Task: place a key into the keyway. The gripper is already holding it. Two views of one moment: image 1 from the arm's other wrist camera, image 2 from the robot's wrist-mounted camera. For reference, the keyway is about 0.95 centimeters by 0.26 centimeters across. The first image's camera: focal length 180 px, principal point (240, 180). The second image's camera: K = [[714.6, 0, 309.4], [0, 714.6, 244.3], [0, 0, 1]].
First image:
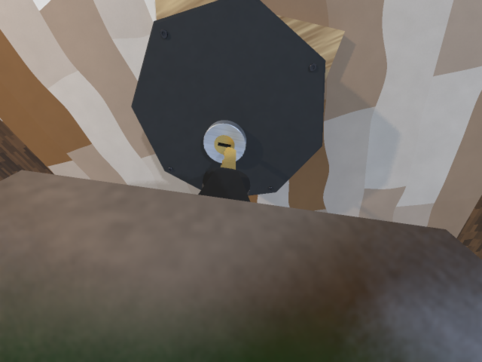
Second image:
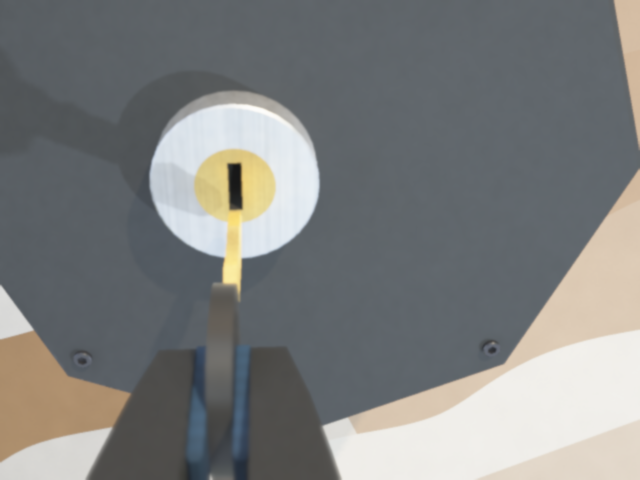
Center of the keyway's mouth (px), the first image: (224, 145)
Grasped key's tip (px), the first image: (229, 148)
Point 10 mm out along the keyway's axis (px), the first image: (222, 151)
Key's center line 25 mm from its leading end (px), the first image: (228, 167)
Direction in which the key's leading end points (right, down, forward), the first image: [-0.02, -0.58, 0.81]
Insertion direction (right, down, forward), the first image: [0.07, -0.56, 0.82]
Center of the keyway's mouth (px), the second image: (235, 186)
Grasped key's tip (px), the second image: (235, 217)
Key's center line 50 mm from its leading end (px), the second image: (222, 435)
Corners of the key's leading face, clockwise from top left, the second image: (229, 211), (241, 211), (241, 223), (230, 224)
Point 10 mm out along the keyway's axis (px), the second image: (233, 211)
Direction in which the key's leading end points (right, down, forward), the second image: [-0.05, -0.56, 0.82]
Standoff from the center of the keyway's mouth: 4.0 mm
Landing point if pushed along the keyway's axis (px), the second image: (236, 207)
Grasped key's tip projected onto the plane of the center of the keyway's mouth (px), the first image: (230, 146)

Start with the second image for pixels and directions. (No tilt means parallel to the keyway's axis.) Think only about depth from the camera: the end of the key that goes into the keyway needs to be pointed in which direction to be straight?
Away from the camera

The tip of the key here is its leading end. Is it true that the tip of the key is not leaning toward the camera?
No

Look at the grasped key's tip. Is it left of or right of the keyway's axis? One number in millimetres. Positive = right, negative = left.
0.4

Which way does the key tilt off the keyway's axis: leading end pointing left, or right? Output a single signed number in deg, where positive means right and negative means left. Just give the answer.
0

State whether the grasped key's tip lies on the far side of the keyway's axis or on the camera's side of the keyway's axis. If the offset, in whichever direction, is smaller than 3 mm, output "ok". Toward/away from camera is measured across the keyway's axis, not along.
Far side

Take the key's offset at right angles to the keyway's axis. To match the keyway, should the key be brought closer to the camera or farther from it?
Closer
